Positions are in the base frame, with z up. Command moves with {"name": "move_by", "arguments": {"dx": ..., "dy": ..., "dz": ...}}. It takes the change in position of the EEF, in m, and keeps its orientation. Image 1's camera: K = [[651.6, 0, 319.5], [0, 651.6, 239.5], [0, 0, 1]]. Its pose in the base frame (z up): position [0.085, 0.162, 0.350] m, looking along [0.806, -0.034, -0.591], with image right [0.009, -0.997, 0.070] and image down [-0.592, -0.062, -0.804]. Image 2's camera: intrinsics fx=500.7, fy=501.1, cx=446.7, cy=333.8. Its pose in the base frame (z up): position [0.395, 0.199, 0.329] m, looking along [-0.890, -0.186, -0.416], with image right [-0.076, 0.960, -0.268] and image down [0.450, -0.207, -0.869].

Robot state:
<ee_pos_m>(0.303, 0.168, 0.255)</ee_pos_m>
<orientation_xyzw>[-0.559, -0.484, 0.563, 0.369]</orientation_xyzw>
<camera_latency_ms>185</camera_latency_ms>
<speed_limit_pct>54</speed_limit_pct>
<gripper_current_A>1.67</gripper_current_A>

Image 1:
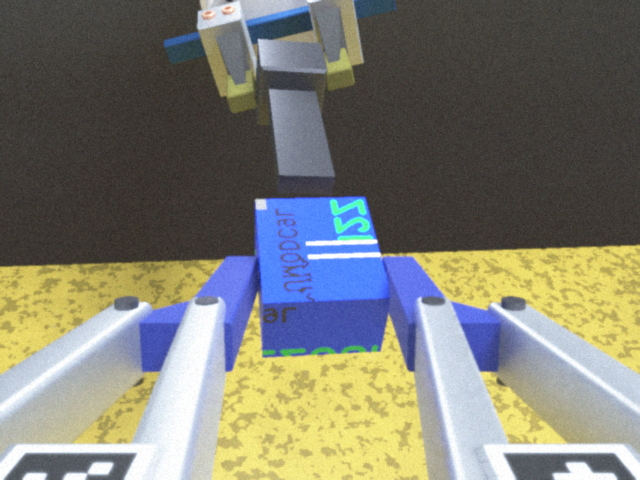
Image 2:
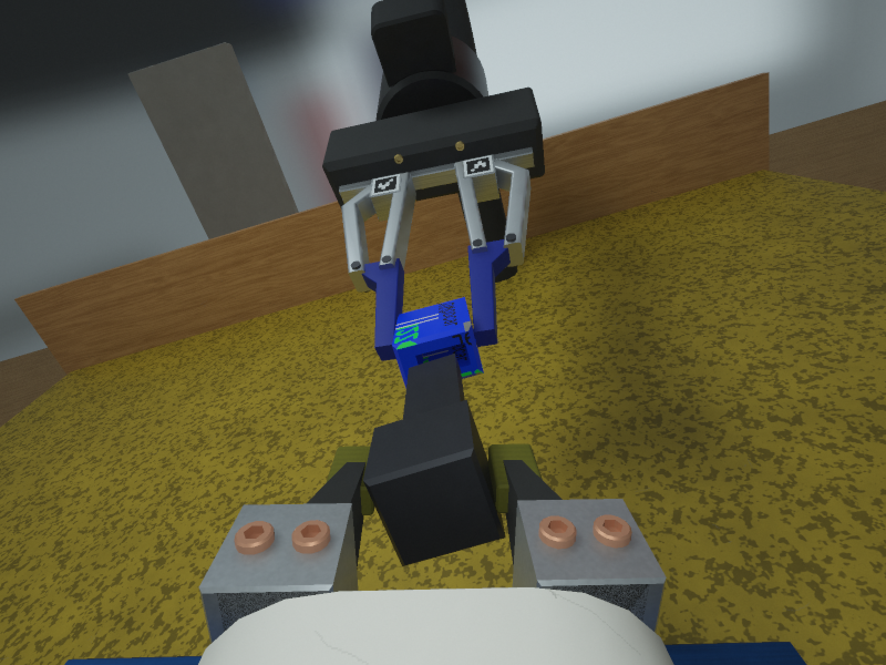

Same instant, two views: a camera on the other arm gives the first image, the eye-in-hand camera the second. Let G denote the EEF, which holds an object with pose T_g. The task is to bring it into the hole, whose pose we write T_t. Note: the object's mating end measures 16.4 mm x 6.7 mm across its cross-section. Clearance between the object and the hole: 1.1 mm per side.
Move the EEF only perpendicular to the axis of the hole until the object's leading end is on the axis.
{"name": "move_by", "arguments": {"dx": 0.000, "dy": 0.002, "dz": -0.003}}
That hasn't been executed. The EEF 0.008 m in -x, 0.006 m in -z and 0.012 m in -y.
{"name": "move_by", "arguments": {"dx": -0.008, "dy": -0.012, "dz": -0.006}}
